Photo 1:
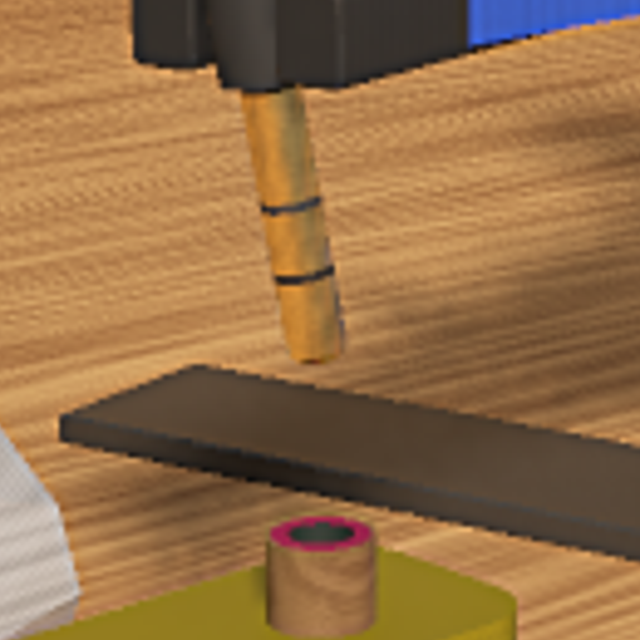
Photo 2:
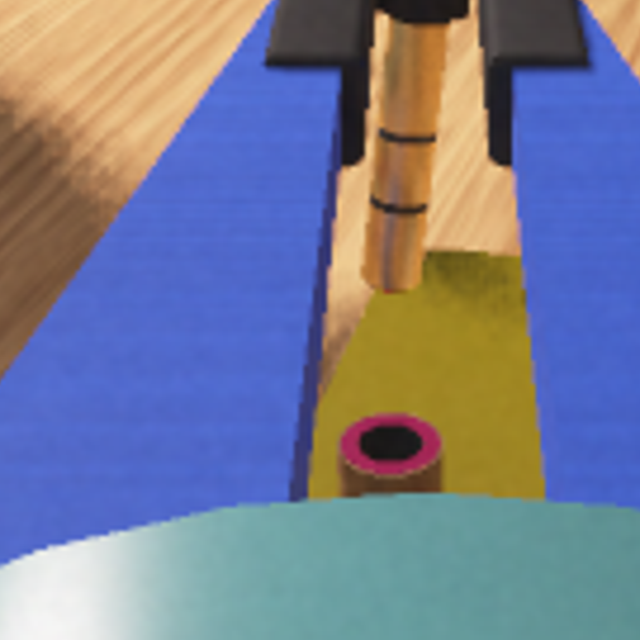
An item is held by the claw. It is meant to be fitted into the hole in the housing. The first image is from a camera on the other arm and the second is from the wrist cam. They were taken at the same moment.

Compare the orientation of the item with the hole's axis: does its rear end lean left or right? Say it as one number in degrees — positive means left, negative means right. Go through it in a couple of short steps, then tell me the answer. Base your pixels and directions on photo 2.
Bottom at (389,285)
30 mm back along its center line: (420,9)
If it were straight, that would be at (387,18)
The difference has a component of 32.9 px right
At about 9.81 px/mm, that's 32.9 / 9.81 = 3.4 mm
Its rear end leans asin(3.4 / 30) = 7° that way, so its bottom points left
Answer: -7
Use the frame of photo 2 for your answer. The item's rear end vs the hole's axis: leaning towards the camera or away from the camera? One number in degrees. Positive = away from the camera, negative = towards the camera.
+7
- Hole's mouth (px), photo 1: (321,533)
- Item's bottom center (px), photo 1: (318,357)
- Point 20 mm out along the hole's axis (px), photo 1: (319,349)
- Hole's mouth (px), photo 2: (390,443)
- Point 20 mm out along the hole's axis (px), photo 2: (389,277)
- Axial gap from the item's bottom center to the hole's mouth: 19.1 mm
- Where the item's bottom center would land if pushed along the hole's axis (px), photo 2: (390,443)
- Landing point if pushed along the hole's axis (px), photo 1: (320,533)
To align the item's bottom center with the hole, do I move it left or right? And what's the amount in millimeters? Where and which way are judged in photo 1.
0.0 mm
